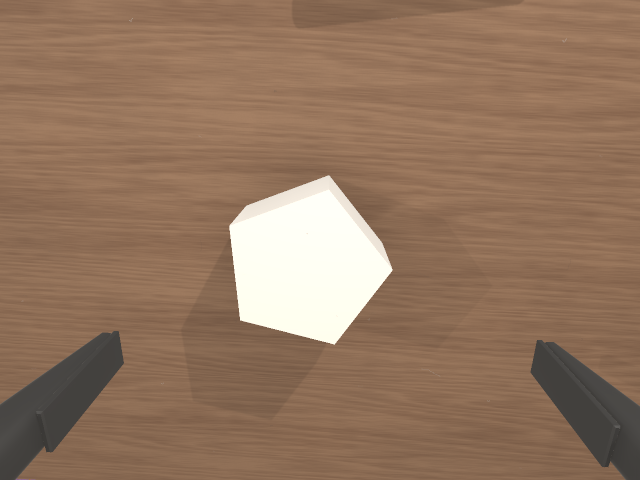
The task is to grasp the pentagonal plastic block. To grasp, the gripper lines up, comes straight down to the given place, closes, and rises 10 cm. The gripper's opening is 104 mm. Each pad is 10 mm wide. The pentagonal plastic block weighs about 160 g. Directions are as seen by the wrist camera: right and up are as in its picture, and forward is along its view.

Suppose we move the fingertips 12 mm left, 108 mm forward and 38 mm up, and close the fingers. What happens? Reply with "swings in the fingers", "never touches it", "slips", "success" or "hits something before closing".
success

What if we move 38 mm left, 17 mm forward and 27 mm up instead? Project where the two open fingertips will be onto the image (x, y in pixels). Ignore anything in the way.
(20, 241) and (371, 247)

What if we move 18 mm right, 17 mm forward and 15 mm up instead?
(211, 280) and (565, 287)

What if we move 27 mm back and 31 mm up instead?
(54, 218) and (607, 226)

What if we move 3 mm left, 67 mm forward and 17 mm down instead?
(191, 345) and (440, 350)

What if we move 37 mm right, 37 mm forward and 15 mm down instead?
(279, 362) and (583, 368)

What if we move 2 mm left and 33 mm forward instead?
(163, 320) and (473, 327)

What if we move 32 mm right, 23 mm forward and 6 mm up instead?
(260, 307) and (597, 314)
